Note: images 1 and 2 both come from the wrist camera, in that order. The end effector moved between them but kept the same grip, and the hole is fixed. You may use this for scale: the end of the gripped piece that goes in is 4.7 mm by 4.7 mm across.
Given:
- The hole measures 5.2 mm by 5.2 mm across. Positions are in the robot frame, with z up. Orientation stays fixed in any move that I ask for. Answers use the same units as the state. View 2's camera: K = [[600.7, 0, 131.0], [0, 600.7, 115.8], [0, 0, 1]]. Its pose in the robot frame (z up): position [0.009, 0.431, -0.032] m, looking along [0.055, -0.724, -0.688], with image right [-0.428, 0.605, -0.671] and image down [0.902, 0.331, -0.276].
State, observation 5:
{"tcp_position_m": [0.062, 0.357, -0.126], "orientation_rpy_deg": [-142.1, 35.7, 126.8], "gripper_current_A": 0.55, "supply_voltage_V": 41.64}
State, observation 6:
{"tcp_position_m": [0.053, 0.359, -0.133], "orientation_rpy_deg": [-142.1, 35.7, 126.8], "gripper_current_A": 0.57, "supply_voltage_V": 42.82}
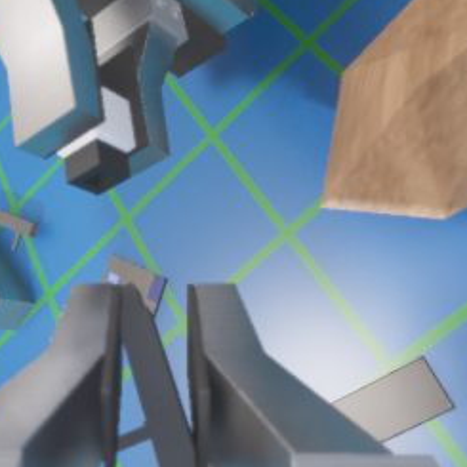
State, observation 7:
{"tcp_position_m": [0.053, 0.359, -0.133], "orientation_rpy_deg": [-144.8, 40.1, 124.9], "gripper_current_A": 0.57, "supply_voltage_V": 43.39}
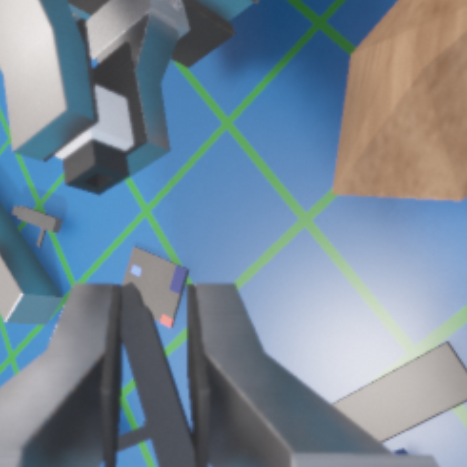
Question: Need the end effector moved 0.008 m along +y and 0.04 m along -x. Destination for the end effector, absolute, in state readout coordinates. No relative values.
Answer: [0.013, 0.367, -0.133]
